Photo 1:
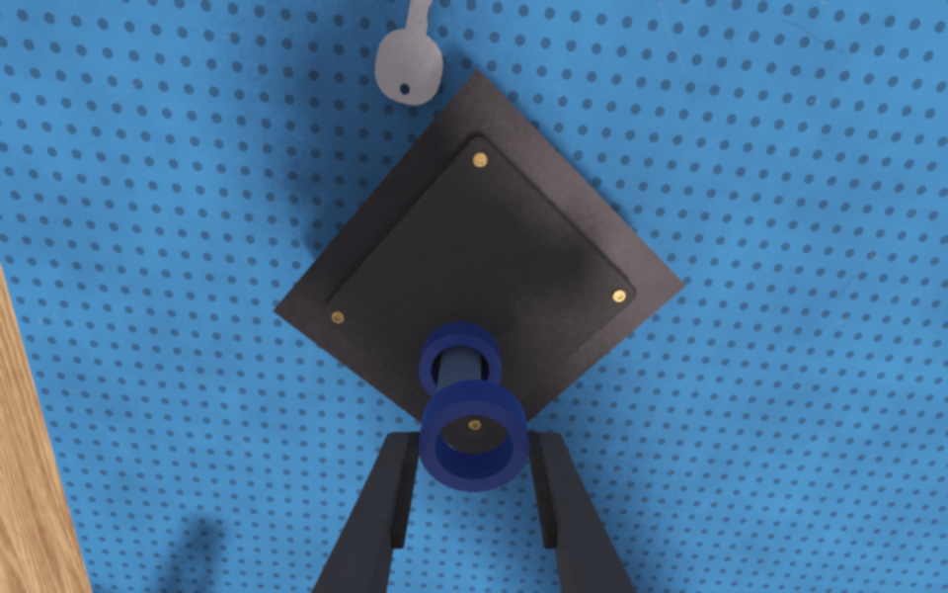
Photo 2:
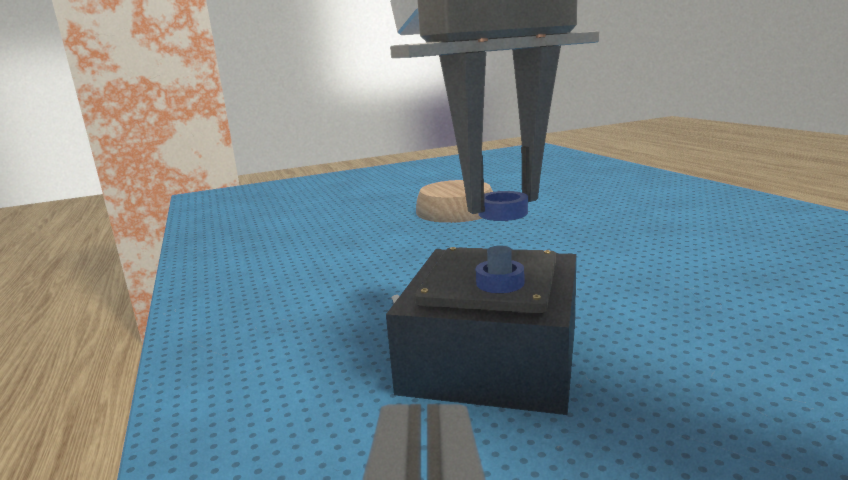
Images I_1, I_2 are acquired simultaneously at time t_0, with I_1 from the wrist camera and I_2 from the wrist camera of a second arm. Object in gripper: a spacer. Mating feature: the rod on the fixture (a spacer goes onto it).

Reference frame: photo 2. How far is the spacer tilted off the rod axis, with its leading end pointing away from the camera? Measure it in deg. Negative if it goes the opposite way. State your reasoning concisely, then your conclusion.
Leading end at (503, 213)
10 mm back along its center line: (502, 196)
If it were straight, that would be at (502, 196)
The difference has a component of 0.0 px towards the camera
At about 0.47 px/mm, that's 0.0 / 0.47 = 0.0 mm
Its back end leans asin(0.0 / 10) = 0° that way
Final answer: 0
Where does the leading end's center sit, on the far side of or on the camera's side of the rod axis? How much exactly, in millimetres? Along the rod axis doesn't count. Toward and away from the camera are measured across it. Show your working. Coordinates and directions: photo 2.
Photo 2: leading end at (503, 213), rod at (499, 249)
Photo 1: leading end at (474, 424), rod at (459, 390)
Let g be the gap along the axis, d the offset away from photo 2's camera, and s the offset to the right in photo 2
s ≈ 2.6 mm
In photo 2 it looks 19.9 mm out along the axis: 0.94 g + 0.35 d = 19.9
In photo 1 it looks 8.6 mm out along the axis: 0.53 g - 0.73 d + 0.43 s = 8.6
Solving: g = 19.7 mm, d = 4.0 mm
Final answer: far side, 4.0 mm
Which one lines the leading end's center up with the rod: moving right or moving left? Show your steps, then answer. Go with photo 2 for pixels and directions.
Leading end at (503, 213), rod at (499, 249)
Gap along the axis ≈ 19.7 mm
Pushed straight on, it lands at (503, 247)
Its miss has a component of 4.7 px right
Scale that way ≈ 1.78 px/mm
Offset = 4.7 / 1.78 = 2.6 mm
Final answer: left
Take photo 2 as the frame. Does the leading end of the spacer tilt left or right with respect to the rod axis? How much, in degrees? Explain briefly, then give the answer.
Leading end at (503, 213)
10 mm back along its center line: (502, 196)
If it were straight, that would be at (502, 196)
The difference has a component of 0.0 px left
At about 1.83 px/mm, that's 0.0 / 1.83 = 0.0 mm
Its back end leans asin(0.0 / 10) = 0° that way
Final answer: 0 degrees
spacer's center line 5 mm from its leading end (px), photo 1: (474, 436)
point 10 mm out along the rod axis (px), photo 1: (458, 409)
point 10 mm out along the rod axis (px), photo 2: (498, 232)
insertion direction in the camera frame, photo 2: [0.07, 0.94, 0.32]
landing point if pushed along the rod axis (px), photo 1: (474, 384)
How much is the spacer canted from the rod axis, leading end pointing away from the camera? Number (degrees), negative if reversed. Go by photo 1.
0
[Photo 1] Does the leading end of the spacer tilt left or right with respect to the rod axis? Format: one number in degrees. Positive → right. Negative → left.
0
